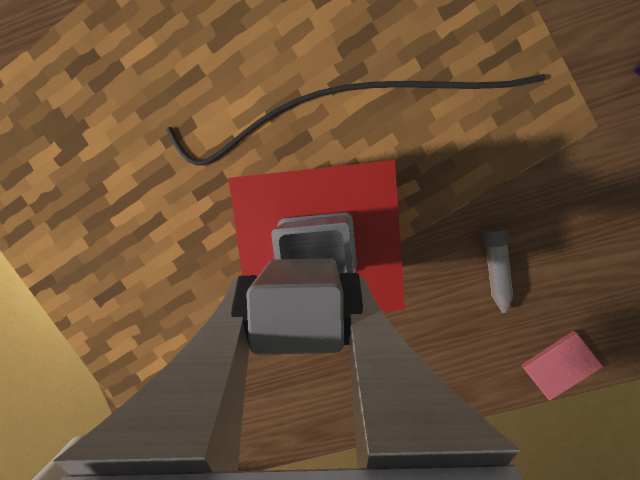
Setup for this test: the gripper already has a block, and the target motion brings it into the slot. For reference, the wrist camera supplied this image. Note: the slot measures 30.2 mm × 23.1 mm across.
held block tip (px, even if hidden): (302, 283)
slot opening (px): (312, 256)
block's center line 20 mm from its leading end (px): (300, 296)
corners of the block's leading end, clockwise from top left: (269, 261), (333, 259), (334, 305), (271, 307)
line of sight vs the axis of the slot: 13.6°
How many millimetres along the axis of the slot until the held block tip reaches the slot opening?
Can't tell exactly from nearly end-on: about 4 to 23 mm. A side view would settle it.
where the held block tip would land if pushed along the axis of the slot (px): (307, 271)
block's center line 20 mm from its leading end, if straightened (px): (295, 299)
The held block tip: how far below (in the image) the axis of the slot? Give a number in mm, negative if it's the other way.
+7.4
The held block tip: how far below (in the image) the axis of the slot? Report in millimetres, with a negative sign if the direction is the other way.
+7.4
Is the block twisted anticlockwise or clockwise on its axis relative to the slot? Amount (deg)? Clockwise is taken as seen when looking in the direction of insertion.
4.4° clockwise
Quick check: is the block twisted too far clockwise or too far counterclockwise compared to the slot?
clockwise
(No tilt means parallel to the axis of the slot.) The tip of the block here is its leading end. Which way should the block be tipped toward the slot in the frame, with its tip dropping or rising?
rising
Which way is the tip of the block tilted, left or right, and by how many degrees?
Left, 4.5 degrees
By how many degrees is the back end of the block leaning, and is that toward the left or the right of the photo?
4.5°, toward the right.
